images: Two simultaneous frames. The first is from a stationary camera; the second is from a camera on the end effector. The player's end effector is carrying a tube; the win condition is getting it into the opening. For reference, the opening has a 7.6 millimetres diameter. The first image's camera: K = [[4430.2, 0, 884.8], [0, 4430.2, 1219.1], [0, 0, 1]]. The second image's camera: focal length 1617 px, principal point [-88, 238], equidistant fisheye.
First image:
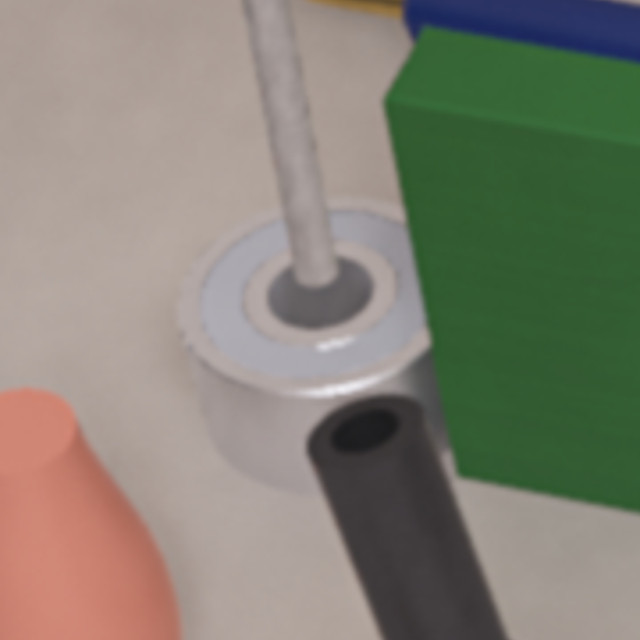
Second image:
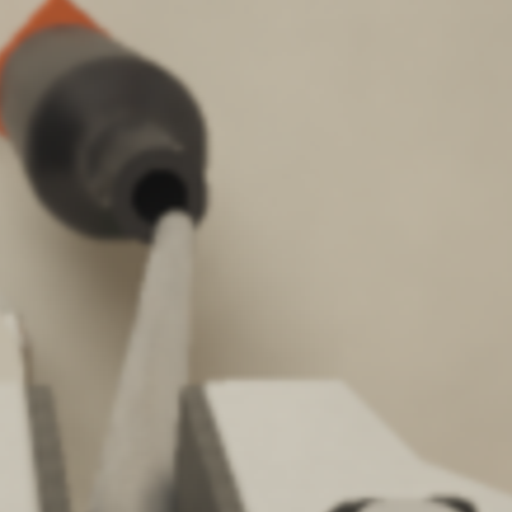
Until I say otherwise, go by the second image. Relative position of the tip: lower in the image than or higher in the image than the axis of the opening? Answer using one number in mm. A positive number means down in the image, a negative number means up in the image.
1.0
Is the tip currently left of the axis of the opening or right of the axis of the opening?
left
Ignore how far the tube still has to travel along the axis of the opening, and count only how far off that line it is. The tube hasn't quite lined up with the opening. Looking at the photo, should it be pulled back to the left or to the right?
It should be pulled back to the right.
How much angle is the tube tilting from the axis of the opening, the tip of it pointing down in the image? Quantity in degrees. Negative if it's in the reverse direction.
4
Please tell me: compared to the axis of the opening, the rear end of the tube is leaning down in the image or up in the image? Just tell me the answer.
up
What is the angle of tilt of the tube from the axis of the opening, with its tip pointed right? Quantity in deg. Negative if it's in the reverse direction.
10
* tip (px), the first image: [316, 272]
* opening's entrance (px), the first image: [365, 431]
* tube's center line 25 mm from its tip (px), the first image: [277, 64]
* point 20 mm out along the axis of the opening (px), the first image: [303, 272]
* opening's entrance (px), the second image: [160, 197]
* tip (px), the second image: [175, 232]
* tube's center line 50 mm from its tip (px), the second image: [166, 299]
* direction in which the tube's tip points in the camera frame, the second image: [0.18, -0.12, 0.98]
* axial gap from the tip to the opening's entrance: 19.0 mm
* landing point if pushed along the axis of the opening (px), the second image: [152, 204]
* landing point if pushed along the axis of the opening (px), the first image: [375, 423]
